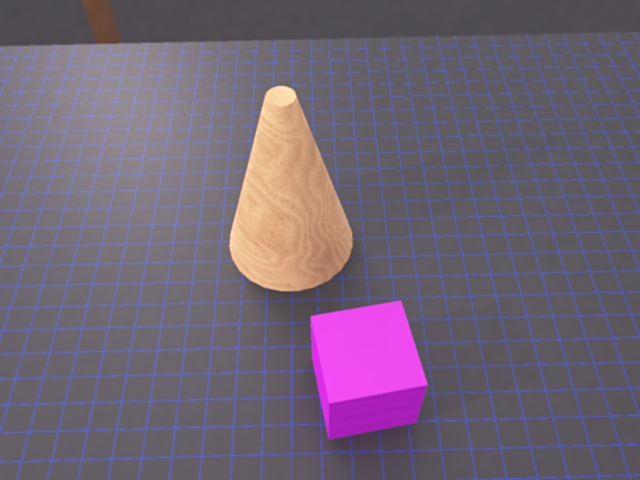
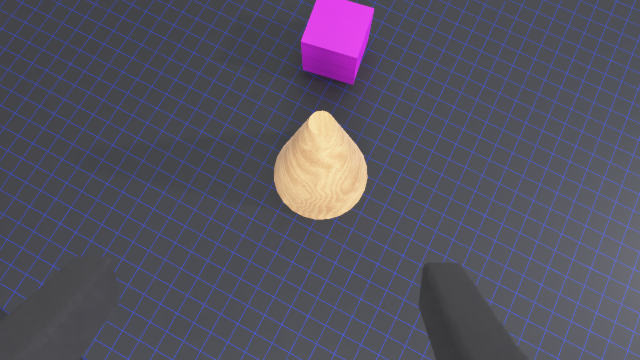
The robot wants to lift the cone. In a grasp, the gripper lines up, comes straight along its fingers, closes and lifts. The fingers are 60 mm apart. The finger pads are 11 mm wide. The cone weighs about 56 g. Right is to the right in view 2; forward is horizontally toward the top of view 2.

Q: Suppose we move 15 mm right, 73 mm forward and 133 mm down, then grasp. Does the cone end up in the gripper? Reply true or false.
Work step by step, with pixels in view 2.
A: Open fingertips: (271, 143) and (384, 145)
Their height above the table: 43 mm
Way in: clear.
The fingers overlap it by 32 mm from their tips.
Width at the pads: 35 mm
Once gripped, the pads press on it about 15° from head-on.
Weight: about 56 g
Center of mass: (320, 161)
The pads can hold that.
Answer: true

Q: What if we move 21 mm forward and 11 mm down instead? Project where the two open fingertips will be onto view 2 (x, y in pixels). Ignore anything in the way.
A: (147, 188) and (404, 192)

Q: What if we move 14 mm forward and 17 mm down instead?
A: (153, 224) and (402, 229)

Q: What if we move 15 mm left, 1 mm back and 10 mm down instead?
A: (70, 286) and (343, 291)

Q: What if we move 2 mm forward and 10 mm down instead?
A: (138, 273) and (409, 278)

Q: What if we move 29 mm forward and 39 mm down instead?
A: (185, 182) and (386, 185)
